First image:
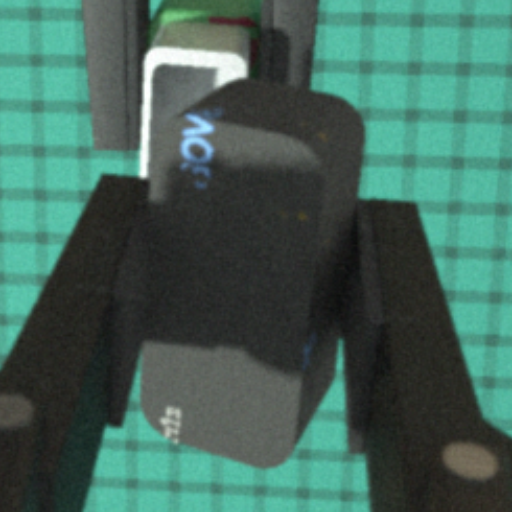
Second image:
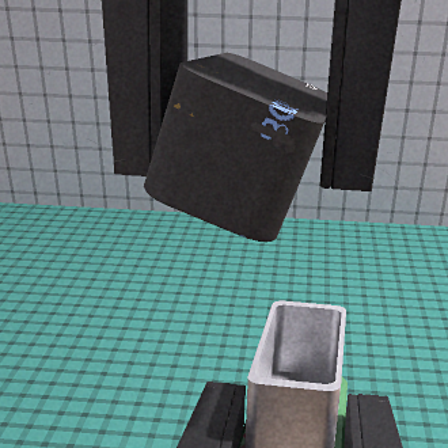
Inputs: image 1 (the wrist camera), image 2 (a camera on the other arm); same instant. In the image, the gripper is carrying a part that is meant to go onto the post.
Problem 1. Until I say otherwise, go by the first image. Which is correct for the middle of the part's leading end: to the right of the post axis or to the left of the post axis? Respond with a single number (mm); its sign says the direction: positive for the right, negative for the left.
15.0
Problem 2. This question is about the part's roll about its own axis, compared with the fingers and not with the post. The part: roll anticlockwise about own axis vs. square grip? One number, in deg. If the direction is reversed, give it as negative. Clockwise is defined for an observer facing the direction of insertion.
0
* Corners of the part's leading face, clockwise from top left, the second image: (134,192), (200,143), (299,184), (271,249)
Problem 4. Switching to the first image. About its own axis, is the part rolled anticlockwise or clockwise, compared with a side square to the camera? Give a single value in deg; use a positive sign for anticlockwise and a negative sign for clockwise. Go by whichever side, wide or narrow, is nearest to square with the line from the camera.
32
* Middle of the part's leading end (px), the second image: (230,188)
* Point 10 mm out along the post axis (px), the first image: (183,191)
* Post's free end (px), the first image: (188,167)
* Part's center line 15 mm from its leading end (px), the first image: (236,286)
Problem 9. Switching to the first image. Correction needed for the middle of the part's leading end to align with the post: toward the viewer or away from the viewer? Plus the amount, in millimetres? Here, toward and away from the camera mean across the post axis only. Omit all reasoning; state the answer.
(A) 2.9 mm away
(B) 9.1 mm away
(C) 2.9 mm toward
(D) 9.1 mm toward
A
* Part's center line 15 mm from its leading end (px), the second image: (259,107)
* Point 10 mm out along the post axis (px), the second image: (306,293)
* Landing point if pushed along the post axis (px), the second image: (226,336)
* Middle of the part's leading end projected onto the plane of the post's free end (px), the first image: (278,165)
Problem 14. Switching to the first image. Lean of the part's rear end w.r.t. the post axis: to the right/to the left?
Left
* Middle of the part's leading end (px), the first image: (274,242)
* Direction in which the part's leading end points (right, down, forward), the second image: [-0.35, 0.81, 0.47]
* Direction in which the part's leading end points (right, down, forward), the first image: [0.41, -0.31, 0.86]
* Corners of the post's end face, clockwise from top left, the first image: (146,46), (247,55), (228,280), (135,271)
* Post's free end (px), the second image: (302,339)
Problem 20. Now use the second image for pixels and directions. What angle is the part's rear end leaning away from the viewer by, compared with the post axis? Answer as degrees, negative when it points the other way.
-2
